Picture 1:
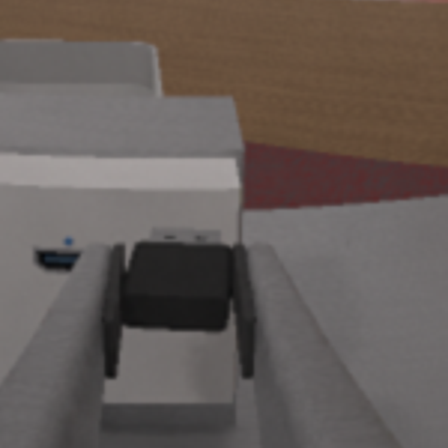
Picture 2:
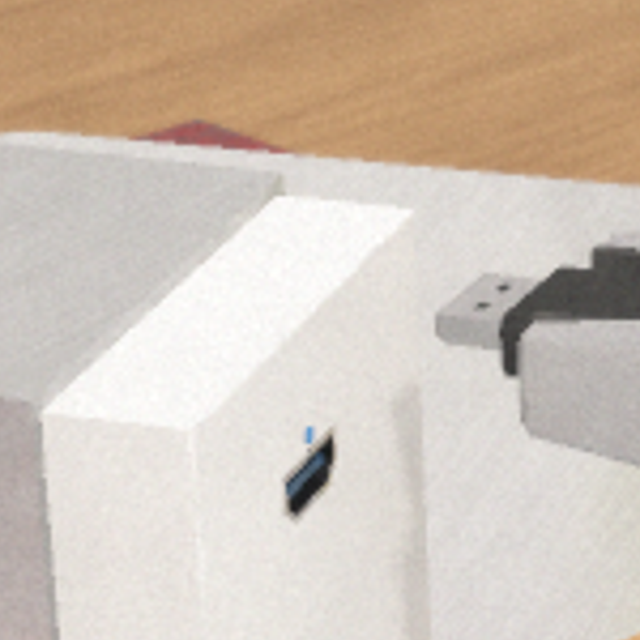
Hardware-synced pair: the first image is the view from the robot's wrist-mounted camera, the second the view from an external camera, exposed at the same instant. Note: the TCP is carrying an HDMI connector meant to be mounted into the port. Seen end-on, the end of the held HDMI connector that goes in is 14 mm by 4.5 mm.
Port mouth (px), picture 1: (69, 261)
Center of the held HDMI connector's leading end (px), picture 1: (187, 238)
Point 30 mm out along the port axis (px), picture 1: (49, 336)
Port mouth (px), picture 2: (310, 478)
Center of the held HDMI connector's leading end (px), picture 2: (459, 310)
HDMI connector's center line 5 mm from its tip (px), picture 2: (499, 316)
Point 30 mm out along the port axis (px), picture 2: (565, 508)
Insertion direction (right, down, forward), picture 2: [-0.98, -0.12, 0.15]
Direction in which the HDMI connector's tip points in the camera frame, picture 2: [-0.96, -0.15, 0.23]
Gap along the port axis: 9 mm
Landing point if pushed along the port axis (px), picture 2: (383, 302)
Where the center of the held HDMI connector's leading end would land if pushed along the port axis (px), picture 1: (186, 218)
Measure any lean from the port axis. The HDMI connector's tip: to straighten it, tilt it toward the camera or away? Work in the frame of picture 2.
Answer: Toward, by 4.6°.
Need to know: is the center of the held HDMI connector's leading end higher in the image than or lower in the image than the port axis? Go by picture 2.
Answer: Higher
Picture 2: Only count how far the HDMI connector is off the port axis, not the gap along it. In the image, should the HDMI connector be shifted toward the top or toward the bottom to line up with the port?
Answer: Toward the bottom
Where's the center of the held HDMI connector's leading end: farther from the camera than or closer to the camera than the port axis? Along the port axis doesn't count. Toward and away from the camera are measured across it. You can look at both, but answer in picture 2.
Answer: Farther
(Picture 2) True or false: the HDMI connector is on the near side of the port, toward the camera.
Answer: False
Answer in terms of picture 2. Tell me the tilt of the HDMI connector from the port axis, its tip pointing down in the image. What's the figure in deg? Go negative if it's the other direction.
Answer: -1.4
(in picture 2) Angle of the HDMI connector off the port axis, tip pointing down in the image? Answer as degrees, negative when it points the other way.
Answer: -1.4
